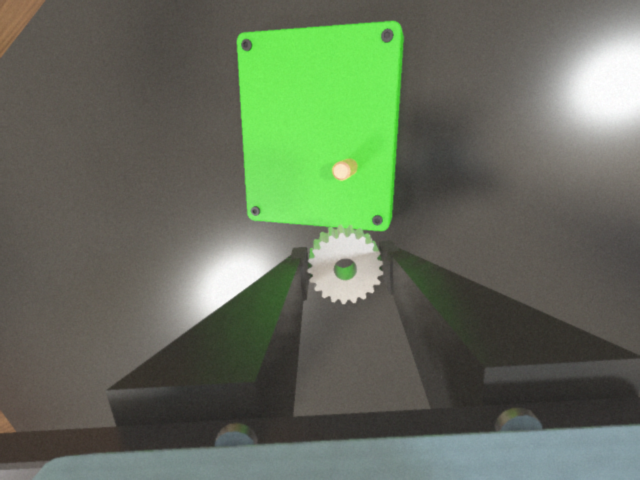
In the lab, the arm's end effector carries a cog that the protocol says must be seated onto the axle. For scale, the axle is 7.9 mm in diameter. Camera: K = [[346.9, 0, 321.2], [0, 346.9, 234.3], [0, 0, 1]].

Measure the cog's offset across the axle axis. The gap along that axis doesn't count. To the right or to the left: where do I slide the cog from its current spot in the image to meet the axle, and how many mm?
To the left, 6.1 mm
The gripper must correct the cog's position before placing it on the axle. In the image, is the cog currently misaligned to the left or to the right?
To the right
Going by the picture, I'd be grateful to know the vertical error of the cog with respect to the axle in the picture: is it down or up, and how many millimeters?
Down, 31.9 mm
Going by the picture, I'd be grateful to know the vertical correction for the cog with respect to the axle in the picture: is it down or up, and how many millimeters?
Up, 31.9 mm
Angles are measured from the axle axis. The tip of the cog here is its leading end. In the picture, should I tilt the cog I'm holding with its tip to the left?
No
